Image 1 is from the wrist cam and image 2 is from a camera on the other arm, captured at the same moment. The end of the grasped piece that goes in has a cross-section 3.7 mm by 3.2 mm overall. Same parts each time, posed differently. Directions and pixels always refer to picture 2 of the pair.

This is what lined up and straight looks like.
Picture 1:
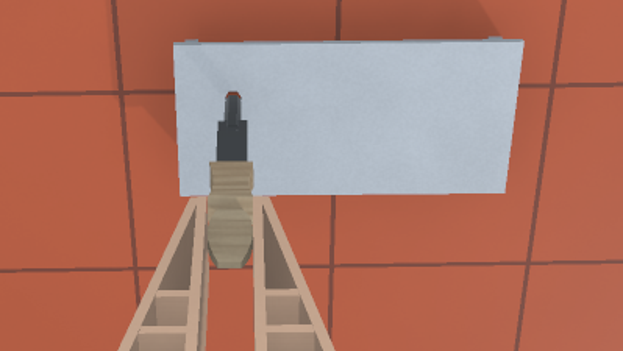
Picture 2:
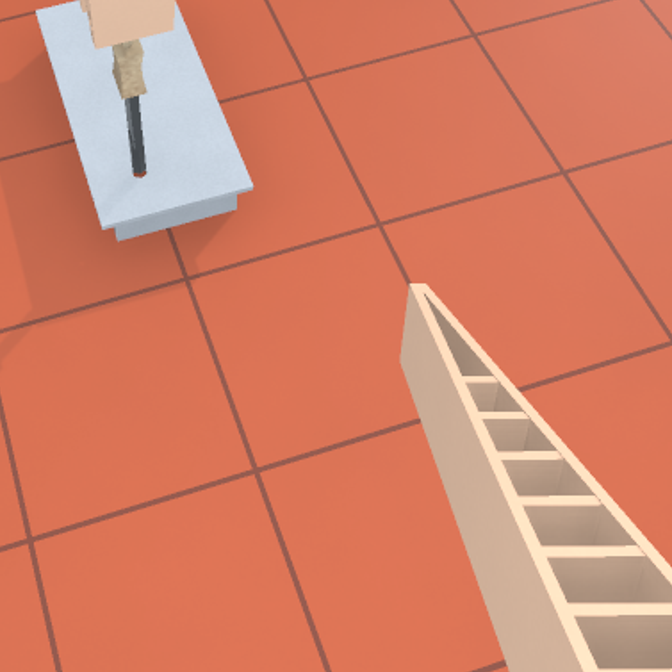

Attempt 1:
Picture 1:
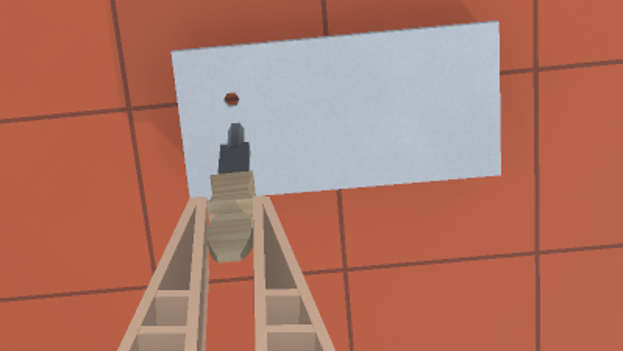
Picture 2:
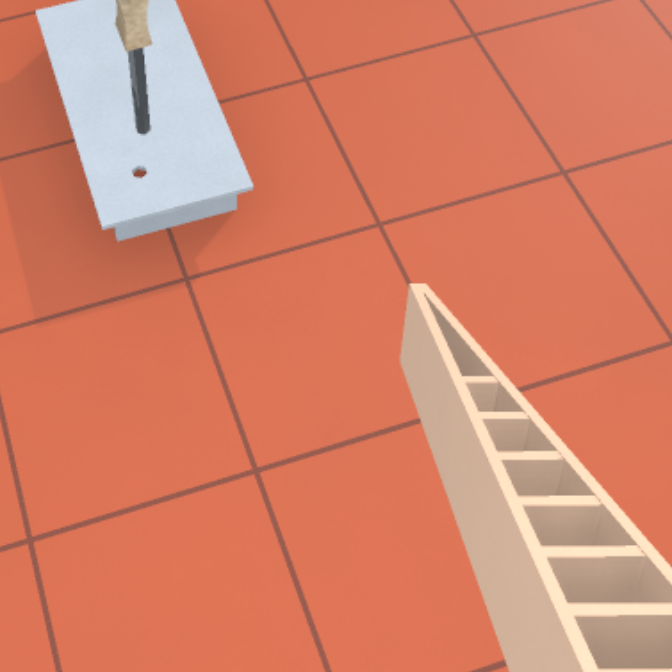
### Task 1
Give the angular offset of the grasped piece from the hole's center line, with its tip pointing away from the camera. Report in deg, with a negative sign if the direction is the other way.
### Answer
0.0

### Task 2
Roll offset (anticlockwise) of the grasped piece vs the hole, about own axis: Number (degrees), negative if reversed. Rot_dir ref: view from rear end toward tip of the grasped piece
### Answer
0.9

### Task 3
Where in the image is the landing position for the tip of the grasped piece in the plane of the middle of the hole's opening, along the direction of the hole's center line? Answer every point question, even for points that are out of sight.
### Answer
x=146, y=165

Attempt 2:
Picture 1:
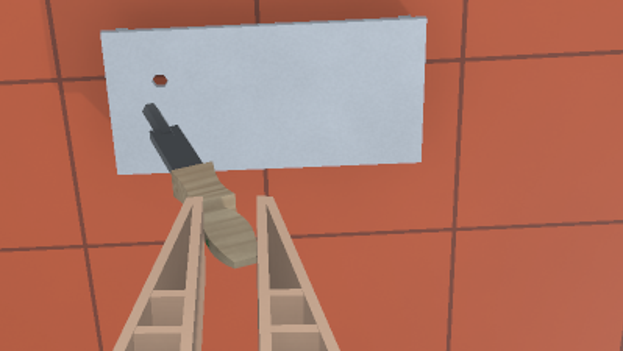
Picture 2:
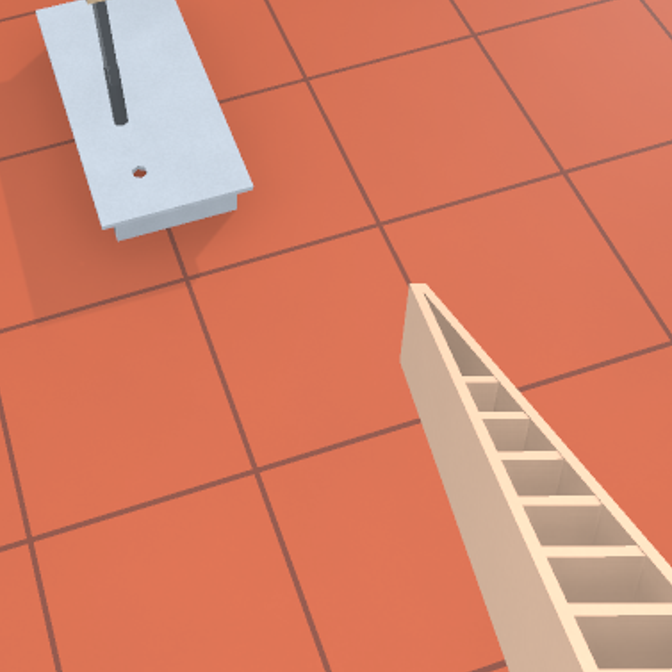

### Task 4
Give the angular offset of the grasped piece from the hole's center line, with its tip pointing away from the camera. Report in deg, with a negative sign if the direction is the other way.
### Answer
-19.4

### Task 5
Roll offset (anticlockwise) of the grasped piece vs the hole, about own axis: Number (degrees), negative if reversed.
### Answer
0.6

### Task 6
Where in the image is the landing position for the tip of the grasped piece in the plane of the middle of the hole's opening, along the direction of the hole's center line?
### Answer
x=127, y=176
